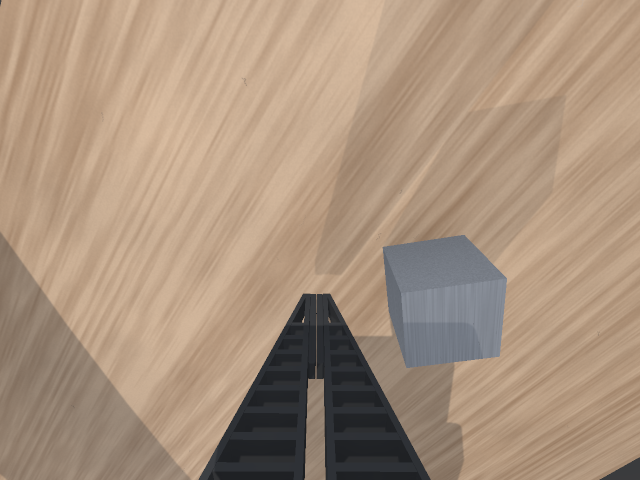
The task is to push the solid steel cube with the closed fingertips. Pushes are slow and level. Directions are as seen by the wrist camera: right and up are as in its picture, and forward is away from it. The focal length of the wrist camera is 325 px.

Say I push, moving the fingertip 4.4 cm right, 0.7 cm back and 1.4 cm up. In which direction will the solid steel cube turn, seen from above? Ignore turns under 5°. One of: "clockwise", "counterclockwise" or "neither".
clockwise

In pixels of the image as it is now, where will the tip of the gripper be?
[427, 267]
